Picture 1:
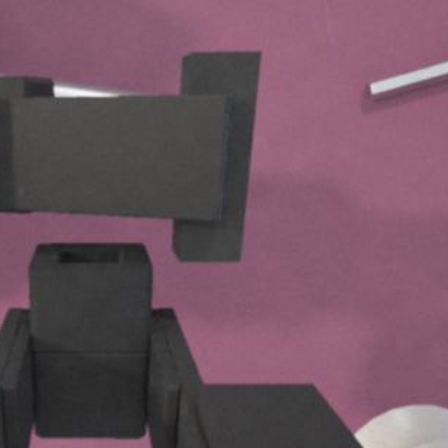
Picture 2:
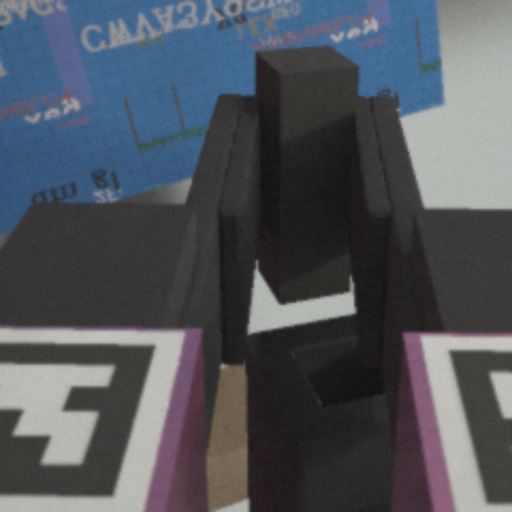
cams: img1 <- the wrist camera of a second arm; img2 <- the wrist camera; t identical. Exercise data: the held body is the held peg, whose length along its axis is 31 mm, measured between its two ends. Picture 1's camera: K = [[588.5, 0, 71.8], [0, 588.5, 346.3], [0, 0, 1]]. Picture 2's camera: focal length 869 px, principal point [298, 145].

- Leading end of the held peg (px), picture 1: [204, 255]
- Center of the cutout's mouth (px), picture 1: [90, 255]
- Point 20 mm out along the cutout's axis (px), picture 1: [90, 132]
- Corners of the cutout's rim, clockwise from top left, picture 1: [62, 248], [119, 248], [122, 262], [59, 262]
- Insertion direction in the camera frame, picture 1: [0.01, 0.93, 0.37]
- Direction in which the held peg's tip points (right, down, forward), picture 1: [0.01, 0.93, 0.38]
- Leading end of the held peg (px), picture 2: [302, 280]
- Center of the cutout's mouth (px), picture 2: [350, 366]
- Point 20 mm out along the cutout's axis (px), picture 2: [356, 208]
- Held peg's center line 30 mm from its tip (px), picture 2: [305, 64]
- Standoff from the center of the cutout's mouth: 0 mm
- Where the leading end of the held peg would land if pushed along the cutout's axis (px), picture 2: [302, 281]
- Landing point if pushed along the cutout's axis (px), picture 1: [204, 256]
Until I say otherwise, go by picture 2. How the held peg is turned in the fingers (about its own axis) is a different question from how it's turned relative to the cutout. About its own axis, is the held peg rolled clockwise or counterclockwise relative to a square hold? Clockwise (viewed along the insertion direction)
Counterclockwise
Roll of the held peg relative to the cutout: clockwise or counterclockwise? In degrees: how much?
Counterclockwise, 0.7 degrees
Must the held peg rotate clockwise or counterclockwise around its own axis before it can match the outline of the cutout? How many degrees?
Clockwise, 0.7 degrees
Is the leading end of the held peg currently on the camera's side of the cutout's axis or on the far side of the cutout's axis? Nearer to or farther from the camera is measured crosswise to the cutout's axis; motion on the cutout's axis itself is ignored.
Far side
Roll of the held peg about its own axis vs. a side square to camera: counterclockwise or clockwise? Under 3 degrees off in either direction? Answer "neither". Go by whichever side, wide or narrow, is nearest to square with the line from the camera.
Counterclockwise
